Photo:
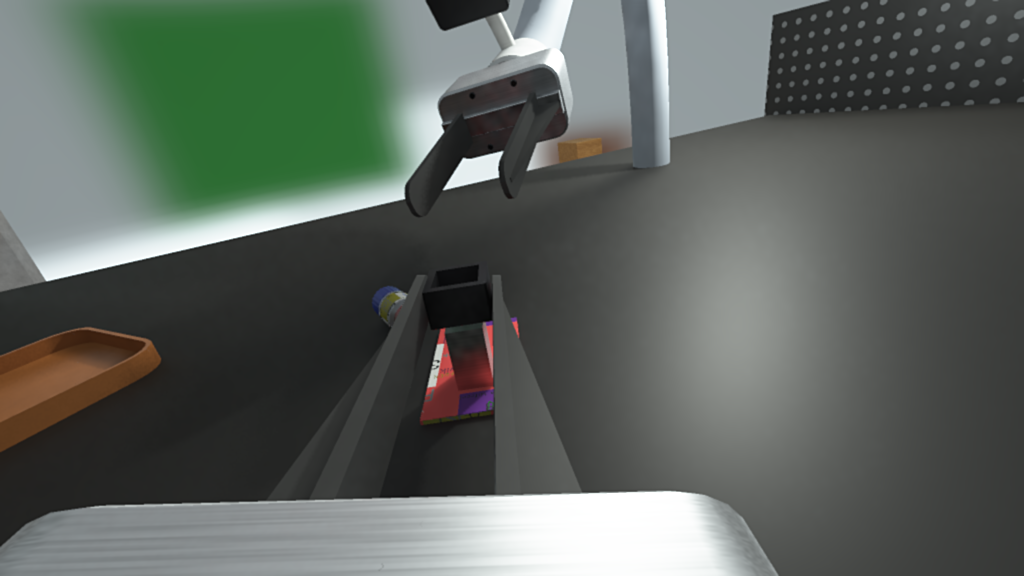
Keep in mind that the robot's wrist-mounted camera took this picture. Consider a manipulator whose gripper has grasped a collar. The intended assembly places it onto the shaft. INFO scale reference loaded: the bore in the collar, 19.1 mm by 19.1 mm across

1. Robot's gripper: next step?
It's lined up and straight, so slide it straight on.
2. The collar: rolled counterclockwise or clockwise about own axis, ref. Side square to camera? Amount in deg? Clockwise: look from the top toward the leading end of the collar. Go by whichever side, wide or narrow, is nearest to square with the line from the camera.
9 degrees clockwise
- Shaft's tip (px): [464, 321]
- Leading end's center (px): [463, 311]
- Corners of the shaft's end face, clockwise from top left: [447, 316], [483, 310], [482, 327], [444, 333]
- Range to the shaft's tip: 18.5 cm
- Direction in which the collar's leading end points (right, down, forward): [0.15, 0.91, 0.40]
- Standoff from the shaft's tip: 4.8 mm
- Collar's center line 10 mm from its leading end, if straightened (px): [459, 291]
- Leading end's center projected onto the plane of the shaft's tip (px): [465, 321]
